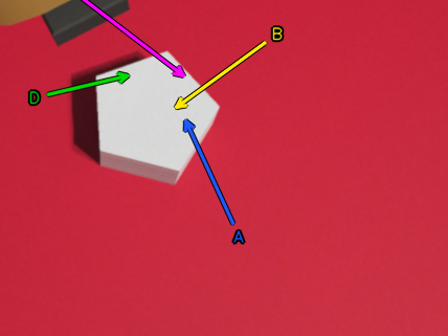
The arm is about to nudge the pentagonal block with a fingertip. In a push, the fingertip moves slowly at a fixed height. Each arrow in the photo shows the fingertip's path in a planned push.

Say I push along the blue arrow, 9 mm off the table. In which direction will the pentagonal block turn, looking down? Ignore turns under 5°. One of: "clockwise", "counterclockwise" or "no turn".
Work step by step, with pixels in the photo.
The push goes from (233, 223) to (185, 121).
In the photo, it goes mostly up.
The center of mass is at (150, 118).
The push's line passes right of the center of mass.
Pushing up, right of the center of mass, turns it counterclockwise.
Answer: counterclockwise
